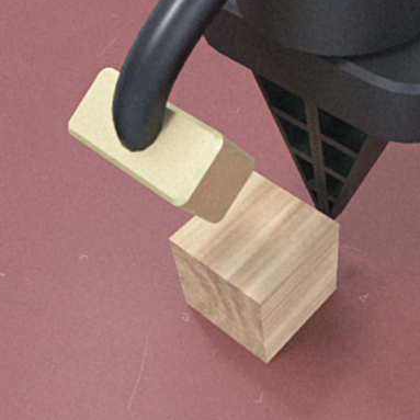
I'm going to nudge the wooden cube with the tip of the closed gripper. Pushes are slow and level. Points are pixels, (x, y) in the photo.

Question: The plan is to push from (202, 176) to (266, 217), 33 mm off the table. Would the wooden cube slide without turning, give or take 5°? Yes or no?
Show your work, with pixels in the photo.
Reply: In the photo, it goes mostly right.
The center of mass is at (258, 265). Projected to the push's height, it's at (257, 255).
The push's line passes above the center of mass.
Pushing right, above the center of mass, turns it clockwise.
Answer: No
